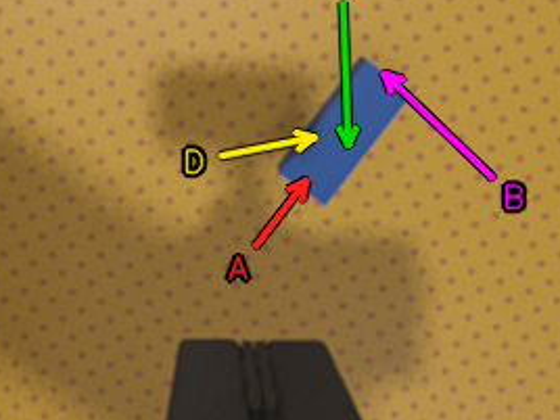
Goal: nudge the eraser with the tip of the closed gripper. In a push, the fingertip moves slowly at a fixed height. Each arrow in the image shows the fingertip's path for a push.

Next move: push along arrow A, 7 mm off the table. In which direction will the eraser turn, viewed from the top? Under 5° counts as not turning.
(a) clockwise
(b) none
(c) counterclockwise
b

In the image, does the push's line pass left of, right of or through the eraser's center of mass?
Through it

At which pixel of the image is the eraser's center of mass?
[343, 130]

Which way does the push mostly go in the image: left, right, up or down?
up

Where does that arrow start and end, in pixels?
From [256, 245] to [305, 181]
